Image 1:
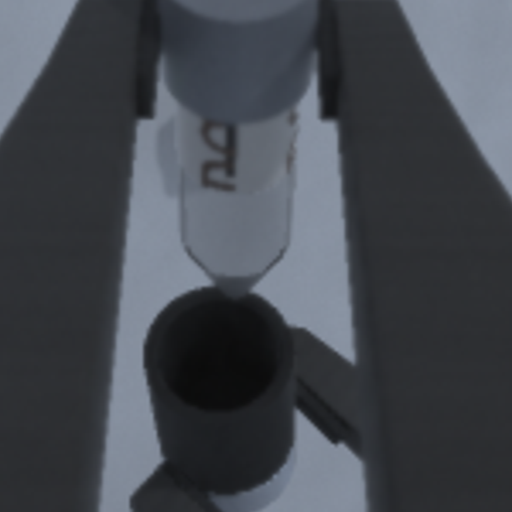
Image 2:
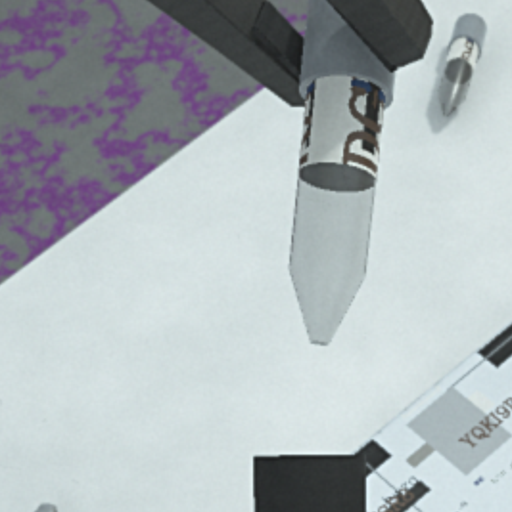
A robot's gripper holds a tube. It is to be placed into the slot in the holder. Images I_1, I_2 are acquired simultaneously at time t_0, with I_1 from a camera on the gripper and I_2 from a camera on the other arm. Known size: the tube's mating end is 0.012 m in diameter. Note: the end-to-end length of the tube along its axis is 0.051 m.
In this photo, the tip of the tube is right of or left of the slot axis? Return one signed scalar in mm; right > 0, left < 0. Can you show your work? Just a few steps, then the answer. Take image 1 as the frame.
Tip at (235, 287), slot at (218, 353)
Gap along the axis ≈ 17.3 mm
Pushed straight in, it lands at (240, 352)
Its miss has a component of 21.9 px right
Scale that way ≈ 8.29 px/mm
Offset = 21.9 / 8.29 = 2.6 mm
=> 2.6
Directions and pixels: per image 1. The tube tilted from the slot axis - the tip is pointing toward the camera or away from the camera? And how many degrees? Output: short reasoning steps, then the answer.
If it were straight, the tube would be seen about 27° from end-on
It's seen about 34° from end-on
Its back end leans 34 - 27 = 7° away from the camera, so its tip points toward the camera
=> 7° toward
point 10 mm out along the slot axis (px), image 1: (214, 316)
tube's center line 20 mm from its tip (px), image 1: (236, 177)
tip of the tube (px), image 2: (319, 343)
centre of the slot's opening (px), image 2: (309, 455)
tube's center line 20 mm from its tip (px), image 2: (333, 211)
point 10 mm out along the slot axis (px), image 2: (308, 392)
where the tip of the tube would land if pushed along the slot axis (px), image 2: (320, 455)
